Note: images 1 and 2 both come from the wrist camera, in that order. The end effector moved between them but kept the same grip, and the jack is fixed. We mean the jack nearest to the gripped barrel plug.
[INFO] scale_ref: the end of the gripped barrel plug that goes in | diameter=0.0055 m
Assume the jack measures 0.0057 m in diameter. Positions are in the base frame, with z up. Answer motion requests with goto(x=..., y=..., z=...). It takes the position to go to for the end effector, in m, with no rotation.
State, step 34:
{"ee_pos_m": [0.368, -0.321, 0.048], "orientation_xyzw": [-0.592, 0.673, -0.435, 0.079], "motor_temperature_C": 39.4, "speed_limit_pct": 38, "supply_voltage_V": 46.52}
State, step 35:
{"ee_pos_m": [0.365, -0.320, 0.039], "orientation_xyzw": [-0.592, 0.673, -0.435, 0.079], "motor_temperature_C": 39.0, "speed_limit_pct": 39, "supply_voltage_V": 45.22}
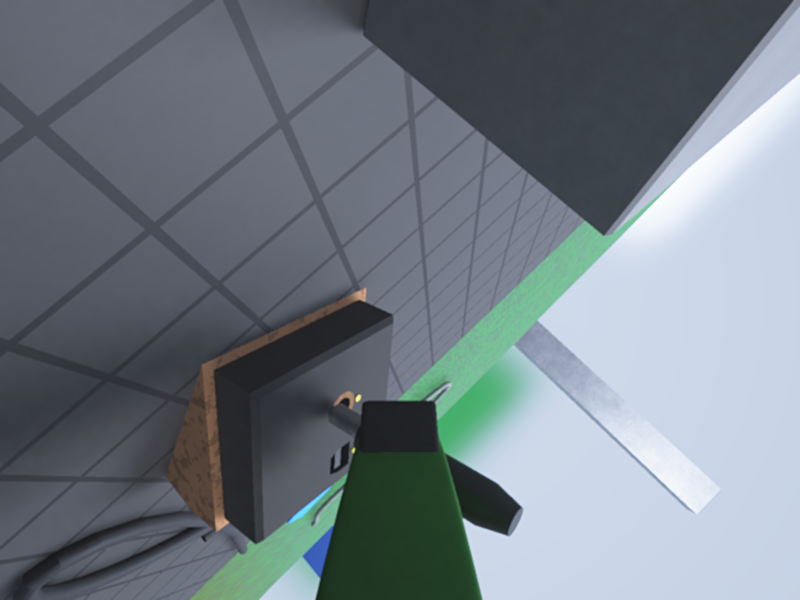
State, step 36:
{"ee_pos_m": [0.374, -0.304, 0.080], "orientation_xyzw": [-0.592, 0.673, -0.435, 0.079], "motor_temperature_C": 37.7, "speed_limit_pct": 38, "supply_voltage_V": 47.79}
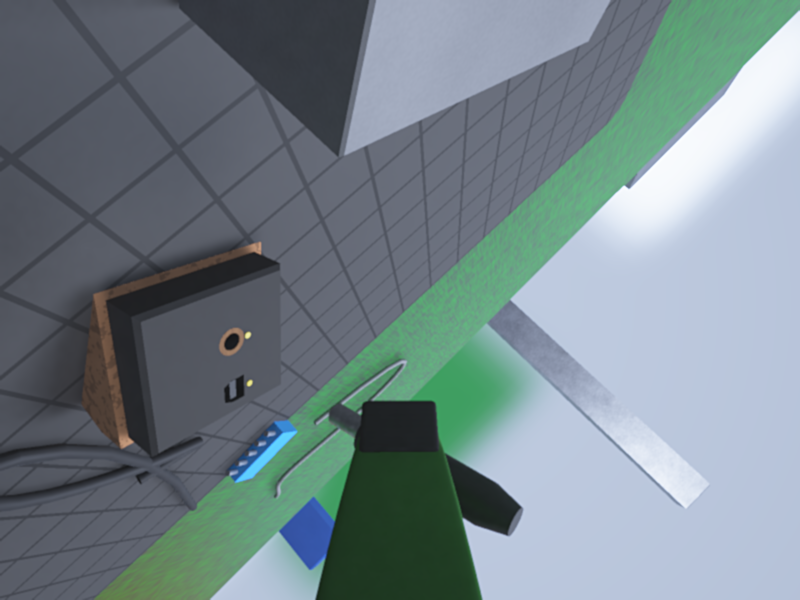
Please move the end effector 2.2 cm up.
goto(x=0.374, y=-0.304, z=0.102)
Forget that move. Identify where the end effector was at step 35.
[0.365, -0.320, 0.039]
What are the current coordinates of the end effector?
[0.374, -0.304, 0.080]
